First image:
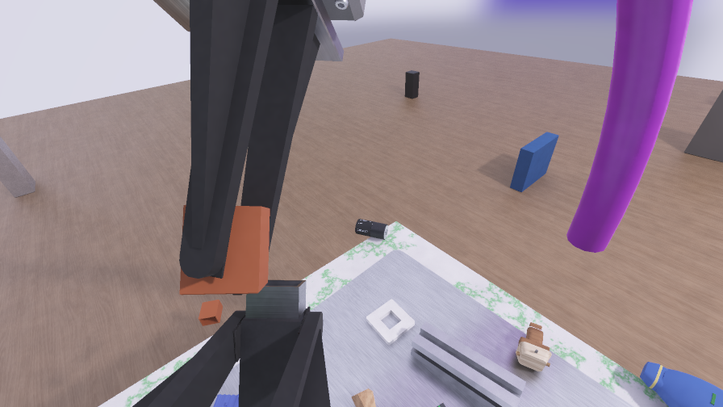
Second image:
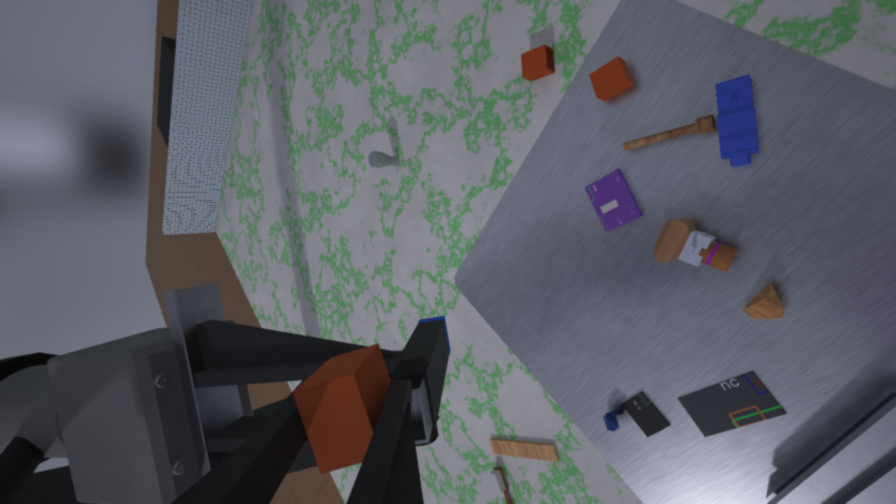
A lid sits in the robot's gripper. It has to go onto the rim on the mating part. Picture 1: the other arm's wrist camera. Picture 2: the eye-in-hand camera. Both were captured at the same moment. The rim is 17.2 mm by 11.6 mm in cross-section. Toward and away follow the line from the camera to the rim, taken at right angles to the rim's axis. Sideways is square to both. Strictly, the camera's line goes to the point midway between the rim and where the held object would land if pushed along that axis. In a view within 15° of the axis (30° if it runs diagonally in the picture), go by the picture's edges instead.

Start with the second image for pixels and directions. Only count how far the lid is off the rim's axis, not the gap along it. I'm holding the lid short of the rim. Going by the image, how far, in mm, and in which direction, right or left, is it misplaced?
16.0 mm, left
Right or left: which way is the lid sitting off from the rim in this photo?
left
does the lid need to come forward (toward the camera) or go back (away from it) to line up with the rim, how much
back, 3.9 mm
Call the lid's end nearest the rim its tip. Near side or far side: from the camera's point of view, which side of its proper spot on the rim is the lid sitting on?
Near side
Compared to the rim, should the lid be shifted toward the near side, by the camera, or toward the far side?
Toward the far side, 3.9 mm.
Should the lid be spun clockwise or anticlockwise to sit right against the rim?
clockwise
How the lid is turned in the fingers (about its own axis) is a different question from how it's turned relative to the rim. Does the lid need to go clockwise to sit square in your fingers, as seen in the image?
Yes
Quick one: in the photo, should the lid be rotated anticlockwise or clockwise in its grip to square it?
It should be rotated clockwise in its grip.
